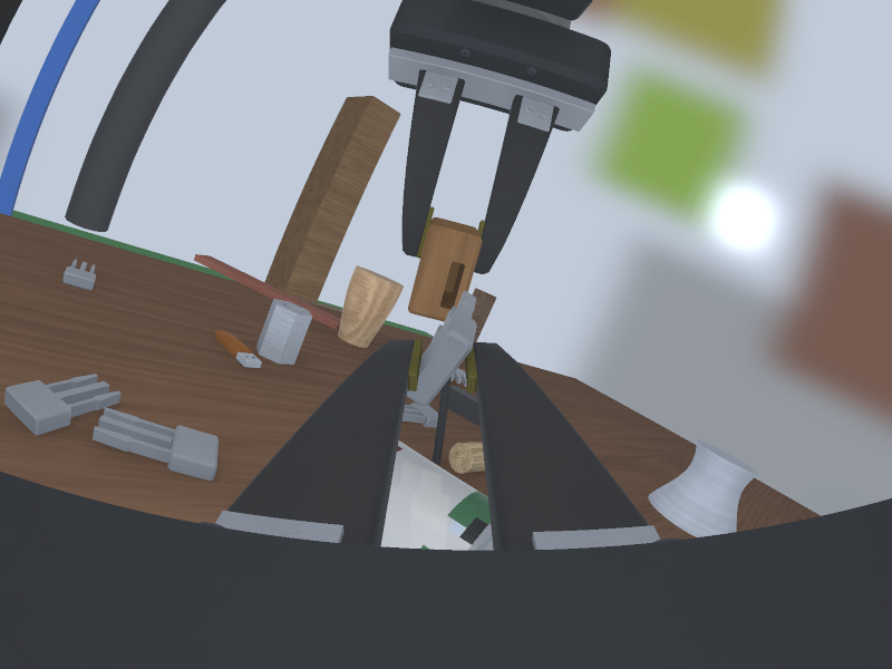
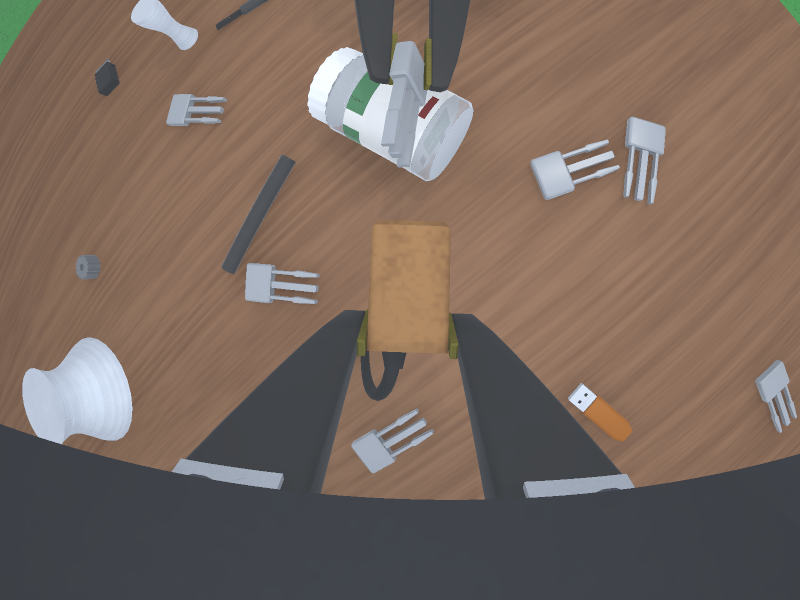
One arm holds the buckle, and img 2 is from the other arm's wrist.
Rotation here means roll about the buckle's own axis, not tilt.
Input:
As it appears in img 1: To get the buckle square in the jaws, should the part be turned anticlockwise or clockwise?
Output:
Anticlockwise
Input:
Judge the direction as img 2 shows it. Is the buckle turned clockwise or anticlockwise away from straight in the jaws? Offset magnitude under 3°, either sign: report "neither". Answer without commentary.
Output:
Anticlockwise
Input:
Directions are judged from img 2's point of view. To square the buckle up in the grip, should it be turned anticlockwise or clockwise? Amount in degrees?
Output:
32° clockwise
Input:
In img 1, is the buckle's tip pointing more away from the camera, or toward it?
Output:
Away
